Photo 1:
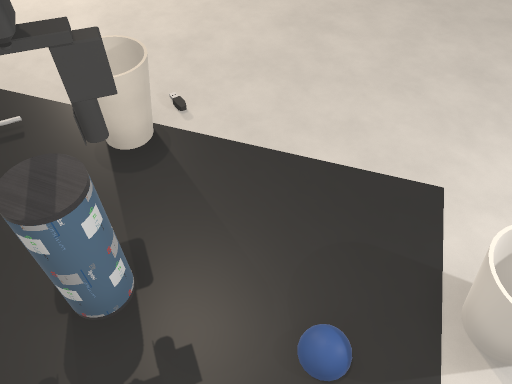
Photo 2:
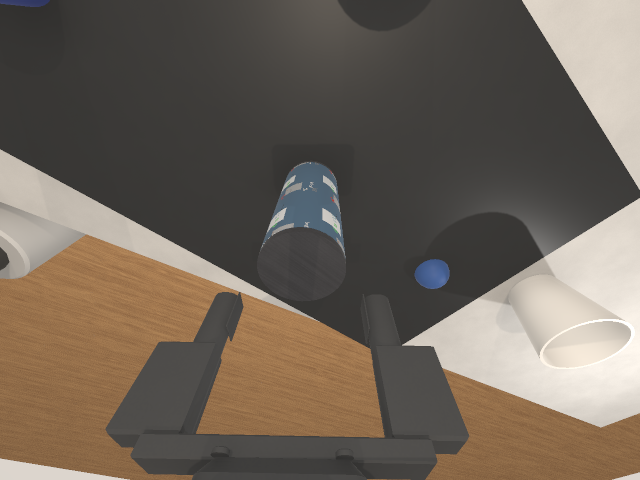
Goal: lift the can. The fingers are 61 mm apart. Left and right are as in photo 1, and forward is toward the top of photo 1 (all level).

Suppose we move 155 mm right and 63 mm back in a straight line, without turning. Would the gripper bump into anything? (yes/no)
no
